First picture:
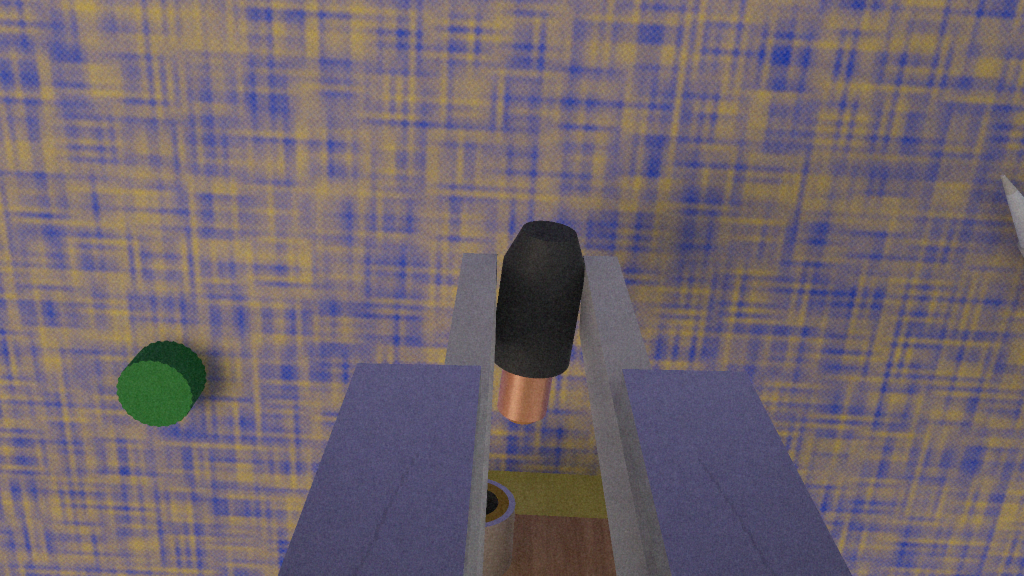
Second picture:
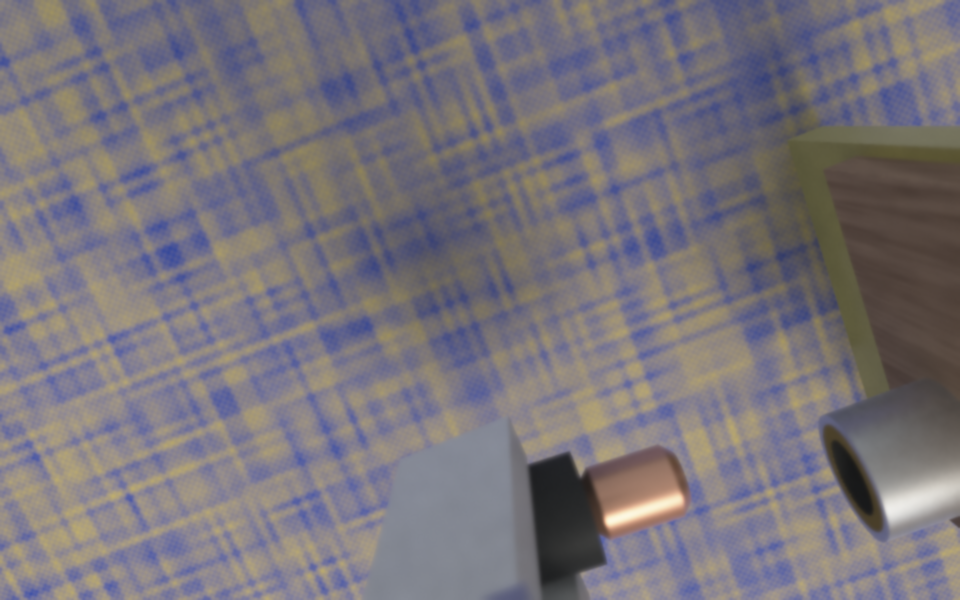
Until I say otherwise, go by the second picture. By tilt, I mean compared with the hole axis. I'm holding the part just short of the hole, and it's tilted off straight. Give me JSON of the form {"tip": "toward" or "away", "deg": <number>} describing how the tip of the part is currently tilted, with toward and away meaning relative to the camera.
{"tip": "away", "deg": 5}
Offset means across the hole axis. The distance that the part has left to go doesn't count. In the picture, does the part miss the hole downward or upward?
It misses upward in the picture.
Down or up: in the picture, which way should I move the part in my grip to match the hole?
down
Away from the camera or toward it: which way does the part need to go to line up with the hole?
away
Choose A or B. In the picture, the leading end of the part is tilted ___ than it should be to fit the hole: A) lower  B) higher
A
